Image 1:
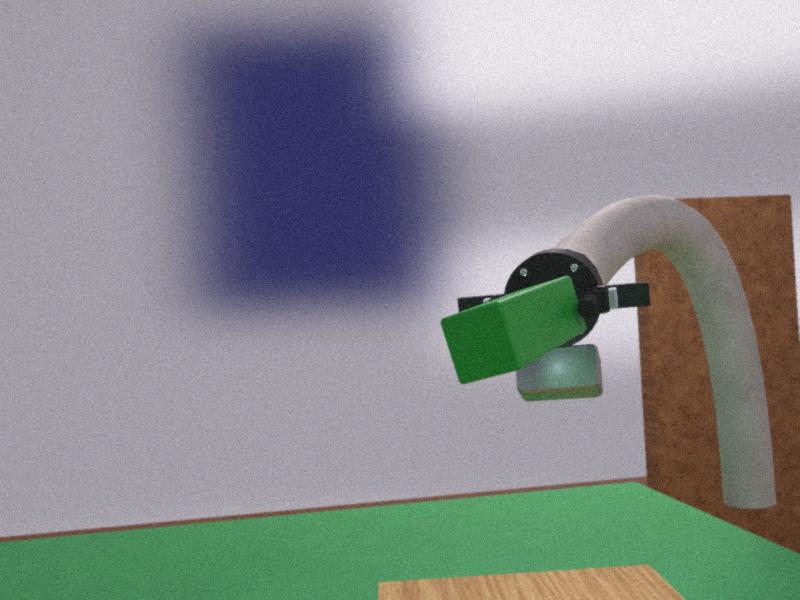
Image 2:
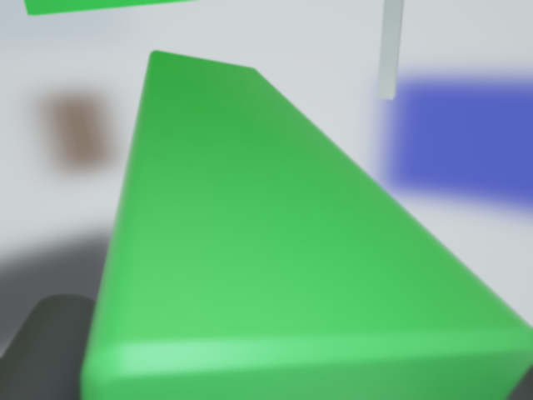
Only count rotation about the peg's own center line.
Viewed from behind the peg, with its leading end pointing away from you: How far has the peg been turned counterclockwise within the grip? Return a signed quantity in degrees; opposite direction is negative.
-13
